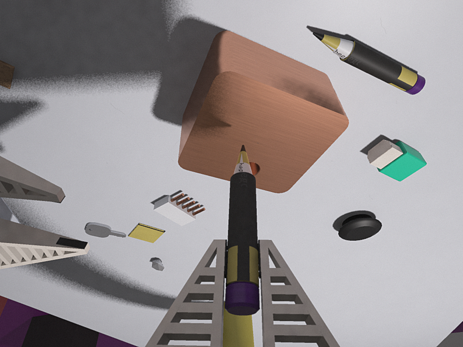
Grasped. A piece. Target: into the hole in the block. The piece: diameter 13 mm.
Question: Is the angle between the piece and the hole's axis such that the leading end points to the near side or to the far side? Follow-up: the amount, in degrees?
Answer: Far side, 1 degree
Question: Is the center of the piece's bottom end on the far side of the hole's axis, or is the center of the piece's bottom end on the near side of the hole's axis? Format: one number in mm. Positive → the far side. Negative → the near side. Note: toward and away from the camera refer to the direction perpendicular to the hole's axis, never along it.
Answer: -37.1
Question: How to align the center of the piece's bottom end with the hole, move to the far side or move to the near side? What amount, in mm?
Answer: Far side, 37.1 mm
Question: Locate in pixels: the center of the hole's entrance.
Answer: (249, 169)
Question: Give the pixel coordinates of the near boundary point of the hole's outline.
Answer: (248, 162)
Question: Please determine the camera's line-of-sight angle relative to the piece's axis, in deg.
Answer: 43 degrees
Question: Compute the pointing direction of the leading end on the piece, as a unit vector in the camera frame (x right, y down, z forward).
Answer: [0.03, -0.75, 0.66]
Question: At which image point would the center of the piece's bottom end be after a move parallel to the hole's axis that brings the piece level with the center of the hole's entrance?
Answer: (241, 128)
